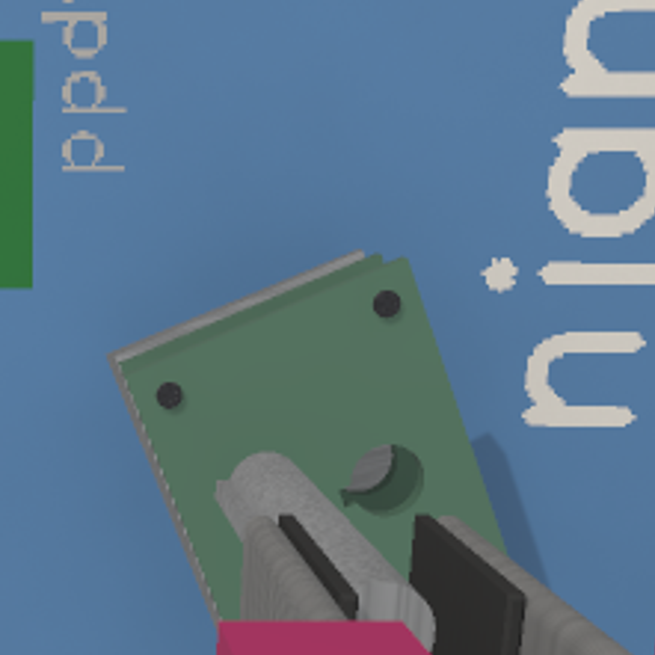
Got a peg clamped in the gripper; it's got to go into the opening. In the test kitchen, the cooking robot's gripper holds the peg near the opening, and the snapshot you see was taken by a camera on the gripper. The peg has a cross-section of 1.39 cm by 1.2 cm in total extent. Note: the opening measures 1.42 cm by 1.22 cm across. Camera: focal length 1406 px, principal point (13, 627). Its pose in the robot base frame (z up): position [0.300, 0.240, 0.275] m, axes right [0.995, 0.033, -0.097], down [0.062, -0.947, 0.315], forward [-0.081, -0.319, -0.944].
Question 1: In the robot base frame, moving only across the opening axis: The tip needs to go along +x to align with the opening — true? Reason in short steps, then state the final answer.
Move right ≈ 22.2 mm, along [1.00, 0.03, -0.08]
Move toward the bottom of the picture ≈ 0.8 mm, along [0.04, -1.00, 0.03]
x: 22.2 × 1.0 + 0.8 × 0.04 = 22.2 mm
Answer: yes
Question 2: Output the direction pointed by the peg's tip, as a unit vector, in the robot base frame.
[-0.10, -0.01, -1.00]
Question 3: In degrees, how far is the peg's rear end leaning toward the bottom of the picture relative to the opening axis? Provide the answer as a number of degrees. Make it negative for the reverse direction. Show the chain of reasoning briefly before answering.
Tip at (265, 489)
50 mm back along its center line: (333, 575)
If it were straight, that would be at (326, 565)
The difference has a component of 10.1 px toward the bottom of the picture
At about 7.77 px/mm, that's 10.1 / 7.77 = 1.3 mm
Its rear end leans asin(1.3 / 50) = 1° that way, so its tip points toward the top of the picture
Answer: +1
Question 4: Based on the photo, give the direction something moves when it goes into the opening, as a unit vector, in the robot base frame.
[-0.08, -0.04, -1.00]
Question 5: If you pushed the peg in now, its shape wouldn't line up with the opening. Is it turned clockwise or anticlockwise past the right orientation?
It's turned clockwise past it.
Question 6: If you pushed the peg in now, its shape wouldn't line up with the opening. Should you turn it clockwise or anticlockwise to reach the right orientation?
Turn it anticlockwise.
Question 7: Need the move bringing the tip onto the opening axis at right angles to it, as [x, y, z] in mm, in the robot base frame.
[22.1, -0.1, -1.7]
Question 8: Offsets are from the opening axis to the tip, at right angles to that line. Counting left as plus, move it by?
-22.2 mm
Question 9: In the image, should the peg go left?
No
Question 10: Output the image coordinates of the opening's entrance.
(387, 480)
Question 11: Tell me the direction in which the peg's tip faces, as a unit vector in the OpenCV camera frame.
[0.00, -0.31, 0.95]
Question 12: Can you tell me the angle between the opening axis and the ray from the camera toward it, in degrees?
17 degrees
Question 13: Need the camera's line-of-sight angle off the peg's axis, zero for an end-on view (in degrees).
16 degrees
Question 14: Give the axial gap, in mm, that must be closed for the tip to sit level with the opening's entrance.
11.9 mm
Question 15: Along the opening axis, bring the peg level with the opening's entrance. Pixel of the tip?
(254, 475)
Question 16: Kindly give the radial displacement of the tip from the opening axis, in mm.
22.2 mm
